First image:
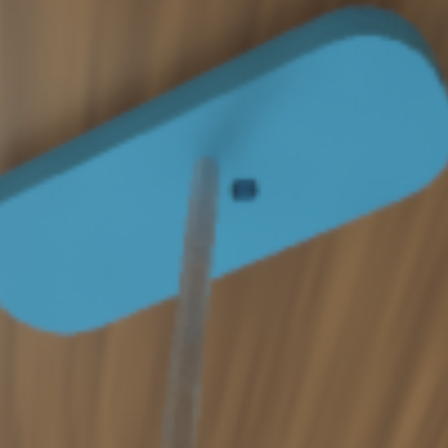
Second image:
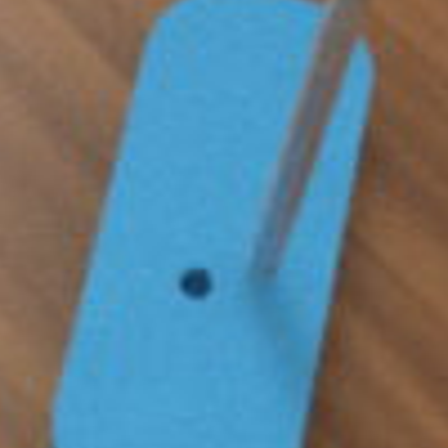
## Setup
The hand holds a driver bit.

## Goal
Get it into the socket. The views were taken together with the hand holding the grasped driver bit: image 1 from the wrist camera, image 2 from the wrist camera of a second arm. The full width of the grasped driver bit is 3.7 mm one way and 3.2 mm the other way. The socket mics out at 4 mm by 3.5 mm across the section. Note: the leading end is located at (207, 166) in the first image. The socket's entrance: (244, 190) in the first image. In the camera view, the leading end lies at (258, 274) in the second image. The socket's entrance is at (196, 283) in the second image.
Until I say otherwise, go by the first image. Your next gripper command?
Tilt the driver bit's tail end 4° right, pivoting on its leading end. Twist it 15° counterclockwise, as seen from its tail end. Move the driver bit 4.9 mm right and 4.5 mm to the far side. Then push it straight in.
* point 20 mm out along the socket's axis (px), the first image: (248, 292)
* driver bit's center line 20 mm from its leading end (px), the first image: (196, 267)
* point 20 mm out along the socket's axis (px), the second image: (219, 171)
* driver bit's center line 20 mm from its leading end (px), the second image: (298, 155)
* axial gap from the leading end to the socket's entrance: 0.8 mm
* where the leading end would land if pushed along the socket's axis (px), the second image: (257, 277)
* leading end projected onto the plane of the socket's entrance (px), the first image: (207, 163)
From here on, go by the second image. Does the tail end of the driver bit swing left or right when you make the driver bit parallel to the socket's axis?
left
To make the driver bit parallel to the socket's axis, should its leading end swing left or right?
right
